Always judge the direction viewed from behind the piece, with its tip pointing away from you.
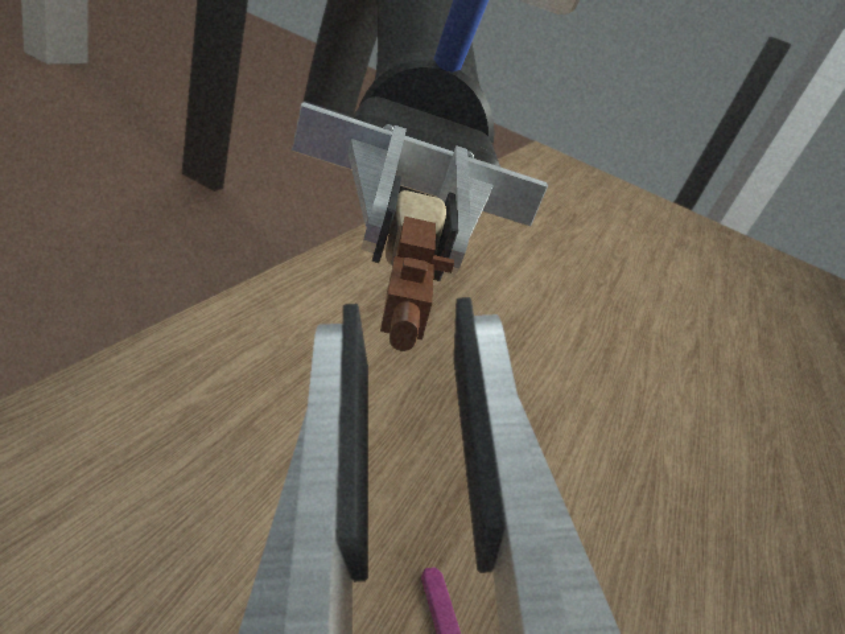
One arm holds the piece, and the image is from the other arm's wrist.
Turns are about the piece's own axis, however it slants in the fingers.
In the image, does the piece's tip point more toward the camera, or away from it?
toward

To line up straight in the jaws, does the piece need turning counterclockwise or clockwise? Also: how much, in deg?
counterclockwise, 4.9 deg
